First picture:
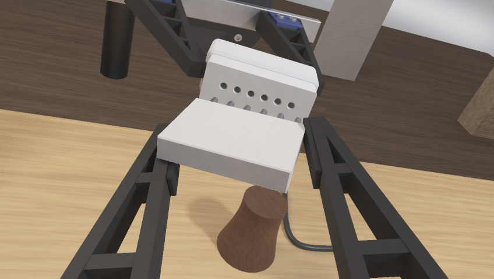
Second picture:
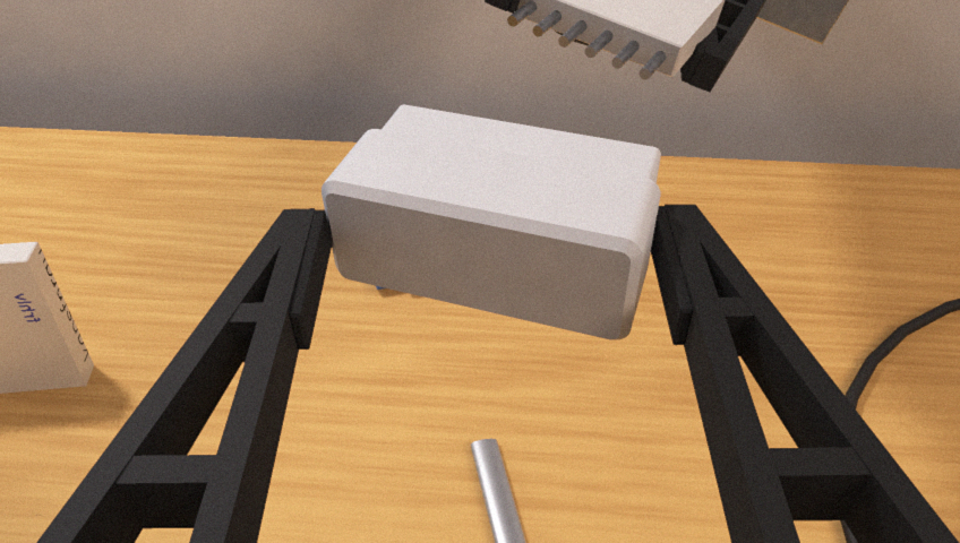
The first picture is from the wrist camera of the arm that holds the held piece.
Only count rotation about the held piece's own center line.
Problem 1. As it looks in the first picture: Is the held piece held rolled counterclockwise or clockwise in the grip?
Clockwise
